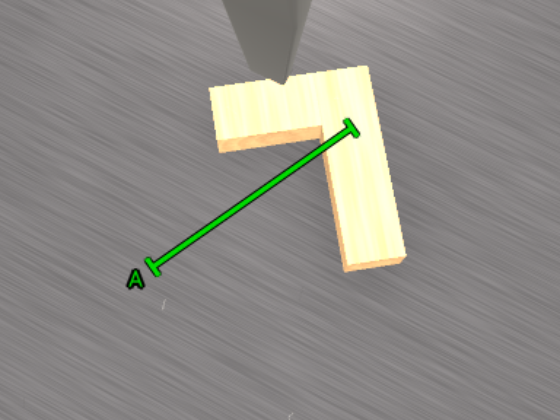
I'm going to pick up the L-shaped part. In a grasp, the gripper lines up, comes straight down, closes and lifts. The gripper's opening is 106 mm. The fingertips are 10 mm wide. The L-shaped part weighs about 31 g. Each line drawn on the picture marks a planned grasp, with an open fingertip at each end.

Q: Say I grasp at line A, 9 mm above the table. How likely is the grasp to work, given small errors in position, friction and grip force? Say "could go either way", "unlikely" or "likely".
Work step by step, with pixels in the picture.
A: Open fingertips: (152, 267) and (351, 127)
Way in: a finger hits the L-shaped part at (348, 112).
Answer: unlikely
